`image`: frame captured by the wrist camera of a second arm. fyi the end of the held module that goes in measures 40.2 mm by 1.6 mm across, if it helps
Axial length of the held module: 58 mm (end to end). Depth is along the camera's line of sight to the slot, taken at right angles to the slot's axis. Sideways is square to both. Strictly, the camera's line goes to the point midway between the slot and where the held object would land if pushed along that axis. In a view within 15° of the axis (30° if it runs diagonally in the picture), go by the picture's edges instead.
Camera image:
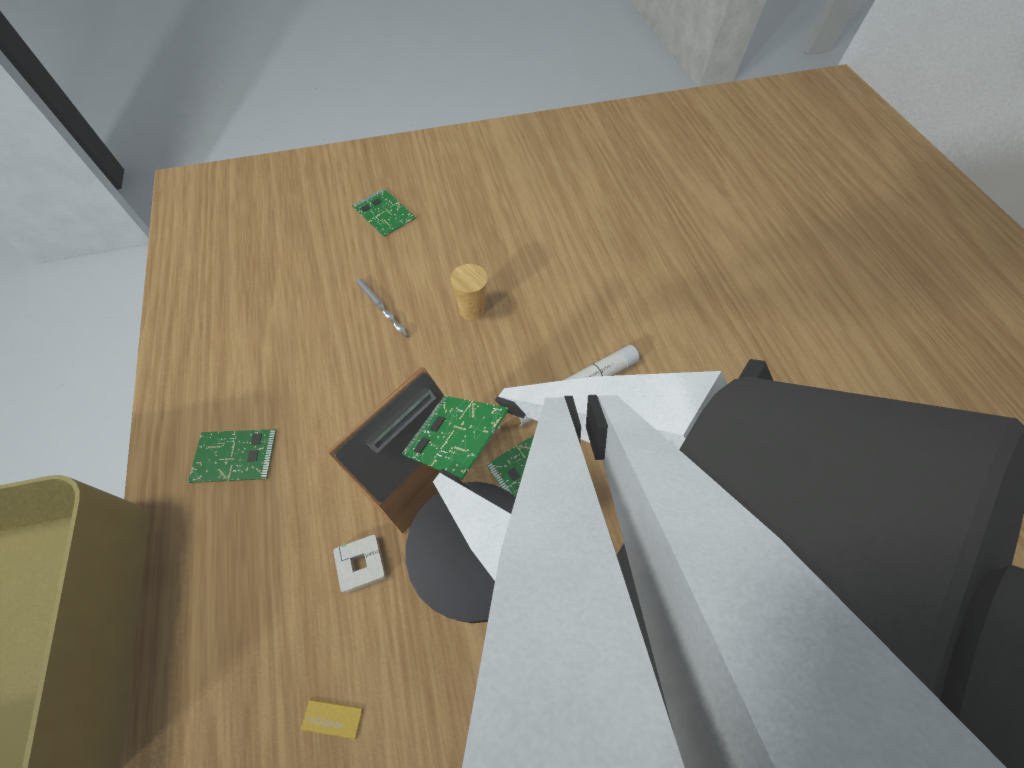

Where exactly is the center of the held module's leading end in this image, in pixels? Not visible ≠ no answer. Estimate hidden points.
[424, 424]

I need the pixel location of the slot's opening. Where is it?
[404, 420]

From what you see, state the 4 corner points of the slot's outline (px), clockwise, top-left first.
[374, 444], [429, 393], [432, 397], [377, 448]

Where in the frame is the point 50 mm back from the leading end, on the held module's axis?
[476, 439]

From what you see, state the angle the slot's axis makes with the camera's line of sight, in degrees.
29°

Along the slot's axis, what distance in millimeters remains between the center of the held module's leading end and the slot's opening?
11.2 mm

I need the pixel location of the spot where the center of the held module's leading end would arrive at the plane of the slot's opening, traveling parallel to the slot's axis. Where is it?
[415, 419]

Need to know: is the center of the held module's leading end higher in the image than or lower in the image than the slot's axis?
Higher

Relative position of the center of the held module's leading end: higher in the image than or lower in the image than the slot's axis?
Higher

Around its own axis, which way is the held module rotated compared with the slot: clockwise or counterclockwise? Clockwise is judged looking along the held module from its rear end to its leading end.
Counterclockwise

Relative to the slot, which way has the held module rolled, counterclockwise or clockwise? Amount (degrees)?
Counterclockwise, 9°

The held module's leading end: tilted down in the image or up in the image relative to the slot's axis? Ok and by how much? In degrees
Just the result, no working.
Down, 5°

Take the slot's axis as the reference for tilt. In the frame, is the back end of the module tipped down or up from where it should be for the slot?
up

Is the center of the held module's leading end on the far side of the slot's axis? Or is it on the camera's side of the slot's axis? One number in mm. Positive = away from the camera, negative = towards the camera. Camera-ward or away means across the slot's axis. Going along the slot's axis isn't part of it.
6.1
